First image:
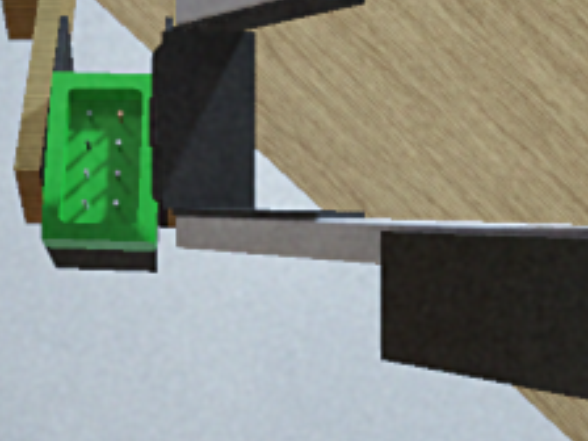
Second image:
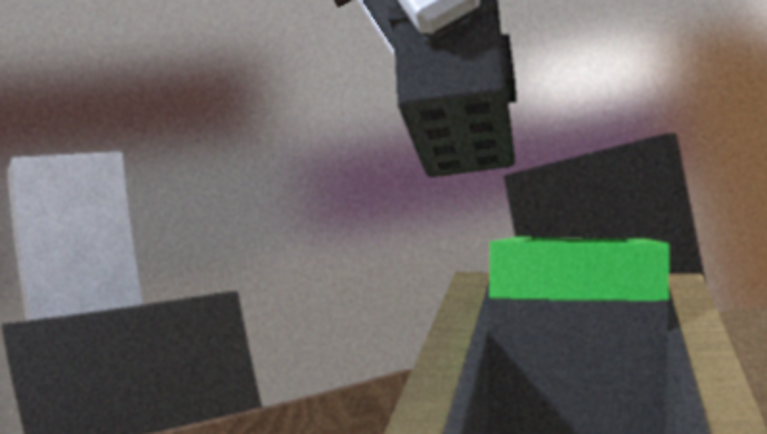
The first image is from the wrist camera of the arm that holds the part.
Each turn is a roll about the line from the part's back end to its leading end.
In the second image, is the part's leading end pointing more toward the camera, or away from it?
toward
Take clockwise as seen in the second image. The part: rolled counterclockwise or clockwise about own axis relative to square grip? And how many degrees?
0.0 degrees
